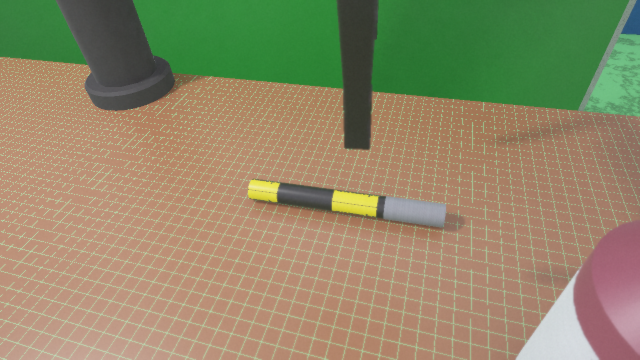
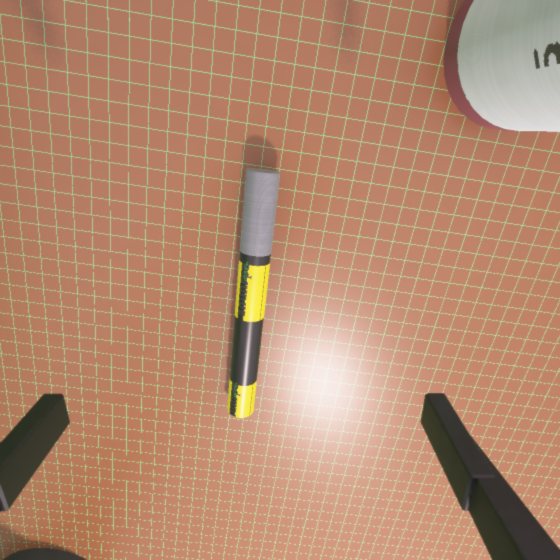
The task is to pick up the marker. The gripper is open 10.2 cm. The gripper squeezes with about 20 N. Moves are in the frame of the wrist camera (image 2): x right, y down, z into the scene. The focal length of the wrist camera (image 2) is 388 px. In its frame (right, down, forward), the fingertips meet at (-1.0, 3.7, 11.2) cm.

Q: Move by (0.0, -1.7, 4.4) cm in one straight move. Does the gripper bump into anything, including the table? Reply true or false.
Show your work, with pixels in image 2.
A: Path of the gripper's tip: (244, 407) to (254, 329)
Height above the table: 10.7 cm to 6.1 cm
Nothing is in the way.
Answer: false

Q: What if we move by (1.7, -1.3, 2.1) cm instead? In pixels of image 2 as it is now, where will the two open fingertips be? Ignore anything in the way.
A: (150, 349) and (447, 349)

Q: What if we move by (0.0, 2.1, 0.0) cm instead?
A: (67, 481) and (422, 481)
